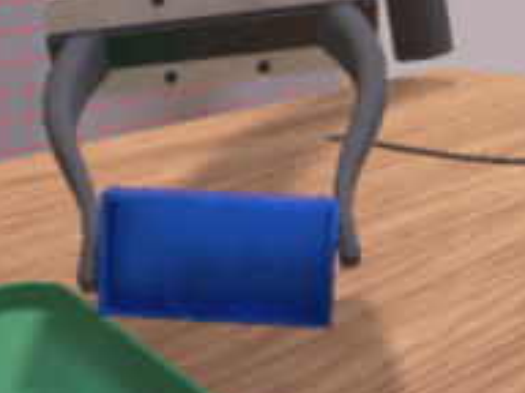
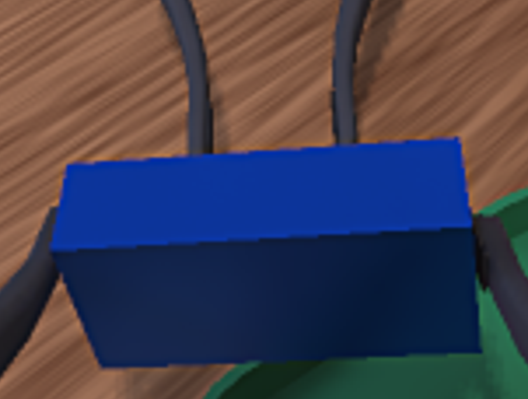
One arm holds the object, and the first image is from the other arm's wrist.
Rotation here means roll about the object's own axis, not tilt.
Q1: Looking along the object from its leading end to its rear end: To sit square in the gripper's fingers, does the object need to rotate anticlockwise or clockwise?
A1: anticlockwise
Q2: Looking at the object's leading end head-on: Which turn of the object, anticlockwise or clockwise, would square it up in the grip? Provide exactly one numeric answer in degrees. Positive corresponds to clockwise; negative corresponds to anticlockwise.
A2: -9
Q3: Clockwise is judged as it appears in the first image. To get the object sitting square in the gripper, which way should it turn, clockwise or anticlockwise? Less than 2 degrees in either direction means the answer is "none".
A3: anticlockwise
